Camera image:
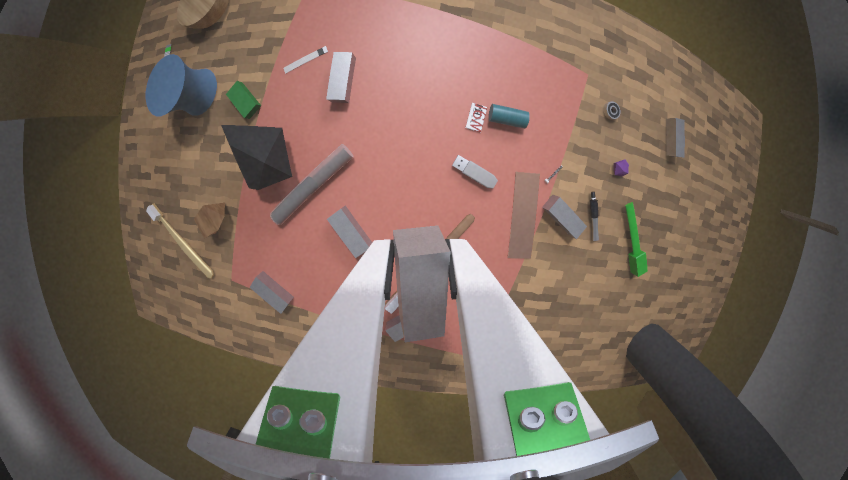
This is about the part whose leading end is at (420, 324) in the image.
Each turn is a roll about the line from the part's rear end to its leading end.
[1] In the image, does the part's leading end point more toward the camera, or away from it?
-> Away
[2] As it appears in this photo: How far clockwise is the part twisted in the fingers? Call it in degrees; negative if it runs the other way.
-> -10
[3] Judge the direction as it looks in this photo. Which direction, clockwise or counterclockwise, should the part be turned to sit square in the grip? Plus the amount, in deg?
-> 10 degrees clockwise
